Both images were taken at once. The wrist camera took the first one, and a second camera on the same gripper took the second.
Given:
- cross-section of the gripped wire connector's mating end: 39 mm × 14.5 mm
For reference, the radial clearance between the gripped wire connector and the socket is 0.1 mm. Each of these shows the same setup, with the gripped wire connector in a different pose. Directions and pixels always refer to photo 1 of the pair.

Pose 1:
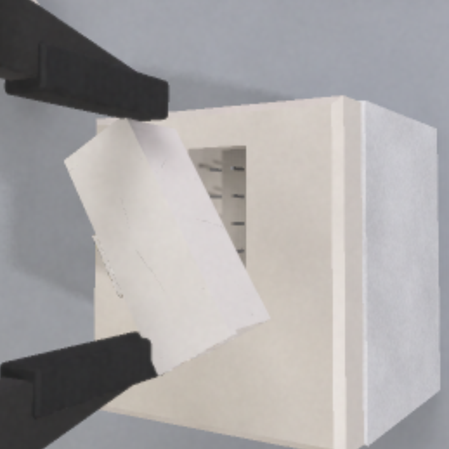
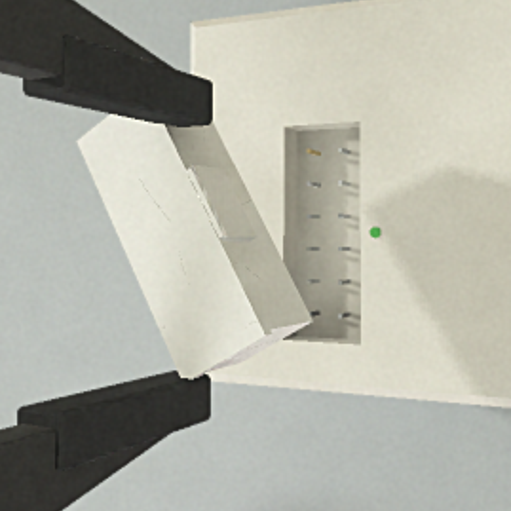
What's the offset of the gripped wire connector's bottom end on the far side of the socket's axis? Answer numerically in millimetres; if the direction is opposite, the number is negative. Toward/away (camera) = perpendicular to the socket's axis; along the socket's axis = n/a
-8
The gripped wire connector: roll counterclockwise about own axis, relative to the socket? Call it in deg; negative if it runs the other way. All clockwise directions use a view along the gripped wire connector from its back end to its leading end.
30
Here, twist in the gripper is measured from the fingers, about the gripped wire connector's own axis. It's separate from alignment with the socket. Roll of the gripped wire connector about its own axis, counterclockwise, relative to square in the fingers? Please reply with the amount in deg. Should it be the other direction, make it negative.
30
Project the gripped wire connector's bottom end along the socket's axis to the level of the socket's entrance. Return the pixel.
[249, 236]
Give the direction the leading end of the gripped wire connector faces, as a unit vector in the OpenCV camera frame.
[0.49, 0.05, 0.87]

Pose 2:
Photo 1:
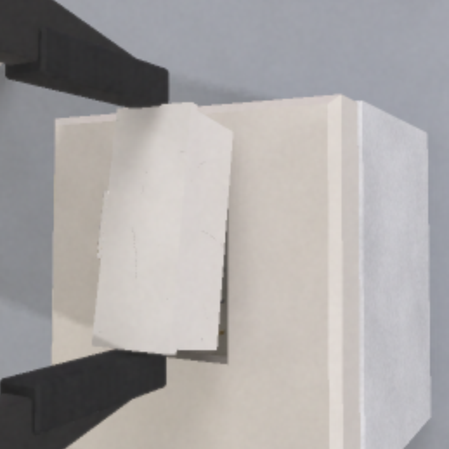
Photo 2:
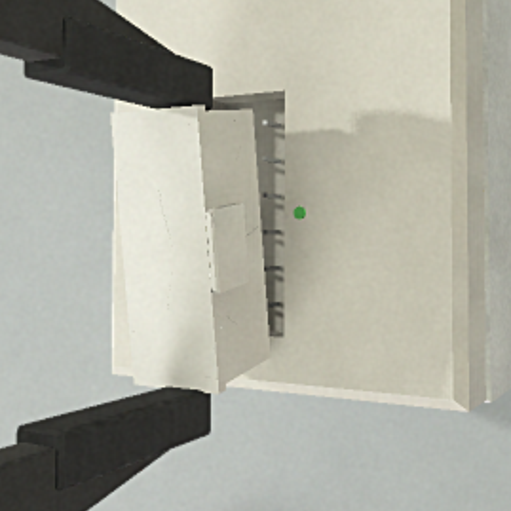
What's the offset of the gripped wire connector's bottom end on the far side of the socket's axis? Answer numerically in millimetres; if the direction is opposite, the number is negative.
-2
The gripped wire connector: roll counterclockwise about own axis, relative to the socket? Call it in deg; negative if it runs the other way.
0
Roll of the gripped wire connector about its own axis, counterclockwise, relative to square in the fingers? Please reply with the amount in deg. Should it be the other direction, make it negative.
0
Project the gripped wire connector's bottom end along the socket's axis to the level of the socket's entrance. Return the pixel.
[201, 237]
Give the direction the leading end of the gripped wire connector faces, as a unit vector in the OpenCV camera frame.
[0.48, 0.20, 0.85]
